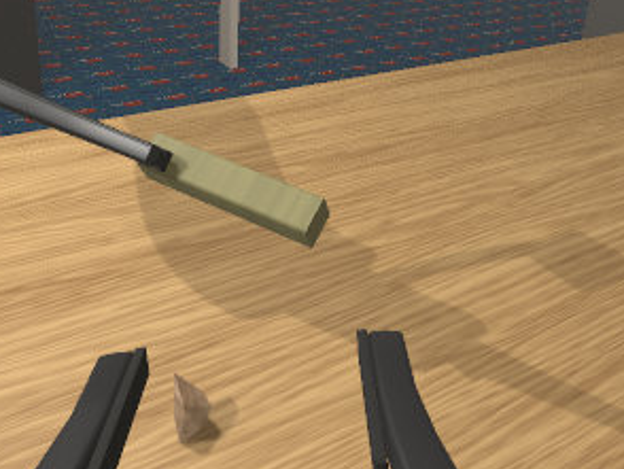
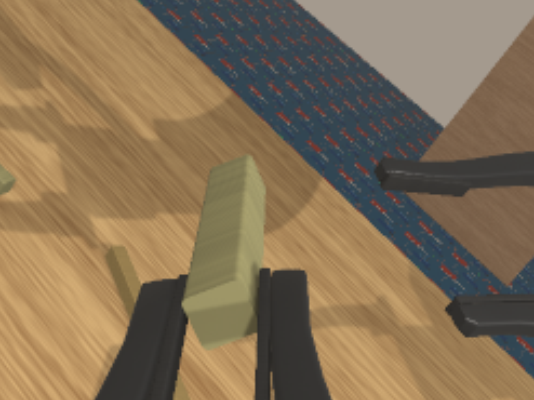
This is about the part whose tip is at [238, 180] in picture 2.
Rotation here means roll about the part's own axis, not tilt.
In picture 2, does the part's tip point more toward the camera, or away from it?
Away
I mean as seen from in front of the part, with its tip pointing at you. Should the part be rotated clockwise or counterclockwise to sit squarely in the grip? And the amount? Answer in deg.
18 deg counterclockwise
